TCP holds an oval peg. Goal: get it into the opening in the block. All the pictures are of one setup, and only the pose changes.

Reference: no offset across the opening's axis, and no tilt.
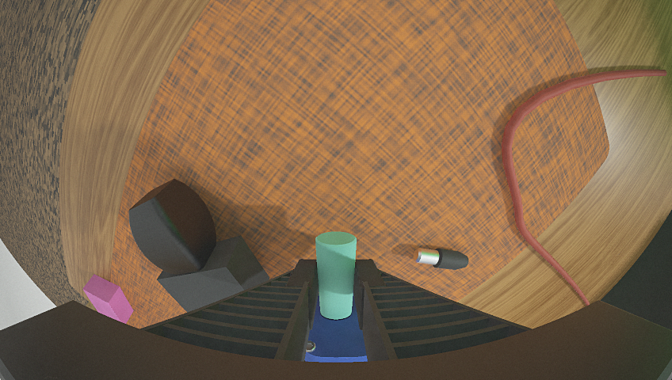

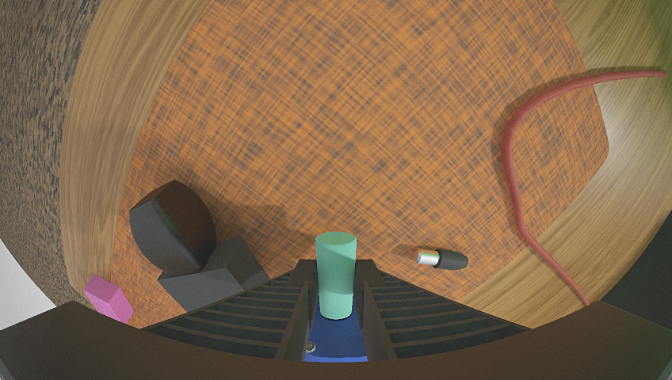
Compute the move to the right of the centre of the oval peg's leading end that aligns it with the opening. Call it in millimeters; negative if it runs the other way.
0.0
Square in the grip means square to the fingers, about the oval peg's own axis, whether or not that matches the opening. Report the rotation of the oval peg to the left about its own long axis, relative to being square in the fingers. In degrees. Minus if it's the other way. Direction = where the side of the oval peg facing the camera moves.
0
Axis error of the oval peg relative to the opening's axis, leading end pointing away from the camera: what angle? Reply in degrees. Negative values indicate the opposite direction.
0
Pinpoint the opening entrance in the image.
(335, 313)

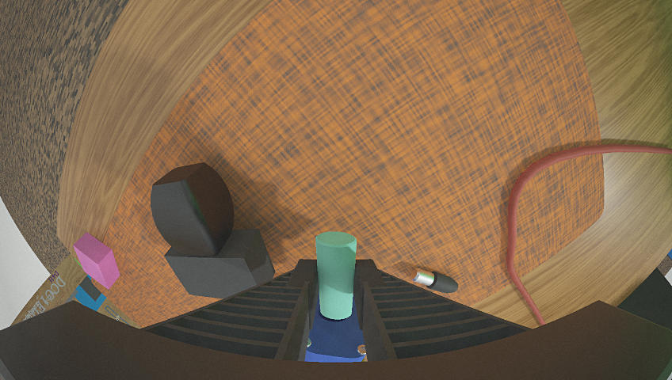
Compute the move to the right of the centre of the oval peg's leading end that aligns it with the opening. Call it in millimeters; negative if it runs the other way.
-1.5
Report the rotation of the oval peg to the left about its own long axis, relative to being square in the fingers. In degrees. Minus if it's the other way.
6
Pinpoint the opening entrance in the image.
(332, 314)

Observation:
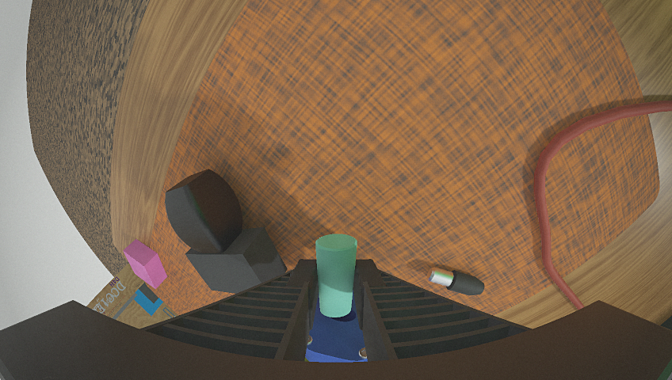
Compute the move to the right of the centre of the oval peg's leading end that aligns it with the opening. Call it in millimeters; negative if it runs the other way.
3.1
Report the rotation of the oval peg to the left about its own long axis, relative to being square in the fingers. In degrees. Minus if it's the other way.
-4
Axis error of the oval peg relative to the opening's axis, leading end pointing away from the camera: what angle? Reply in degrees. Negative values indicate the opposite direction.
2
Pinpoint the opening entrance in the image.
(341, 313)
